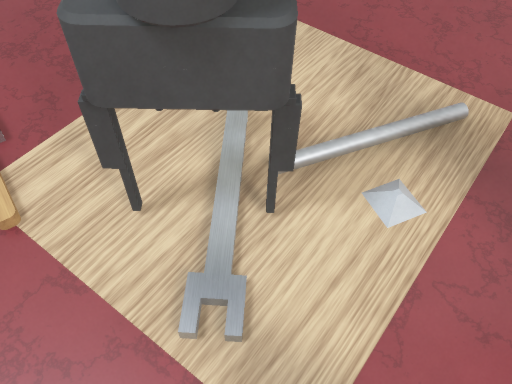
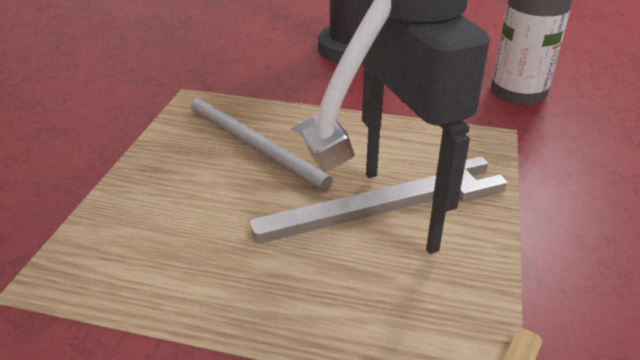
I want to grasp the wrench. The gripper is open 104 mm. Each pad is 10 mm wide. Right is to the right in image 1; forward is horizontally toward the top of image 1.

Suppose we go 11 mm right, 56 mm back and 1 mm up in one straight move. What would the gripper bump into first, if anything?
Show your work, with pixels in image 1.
Path of the gripper's tip: [204, 208] to [213, 266]
Height above the table: 6 mm to 7 mm
Nothing is in the way.
Answer: Nothing
